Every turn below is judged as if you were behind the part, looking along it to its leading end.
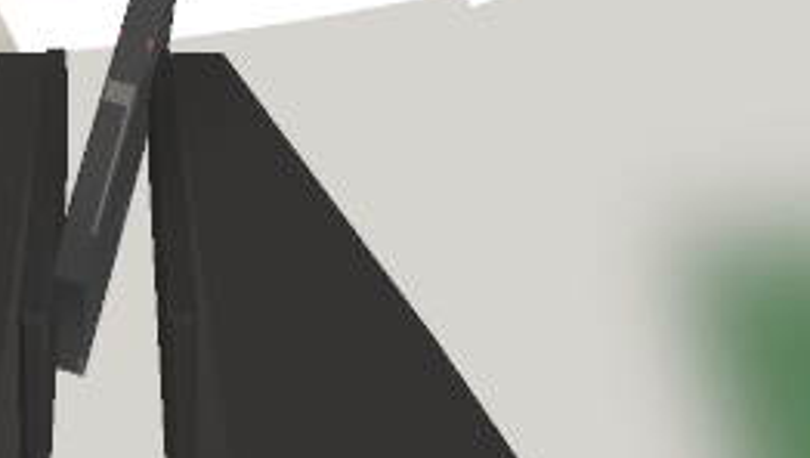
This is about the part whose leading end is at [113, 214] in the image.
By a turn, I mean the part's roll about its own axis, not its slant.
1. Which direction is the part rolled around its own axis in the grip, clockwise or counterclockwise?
clockwise
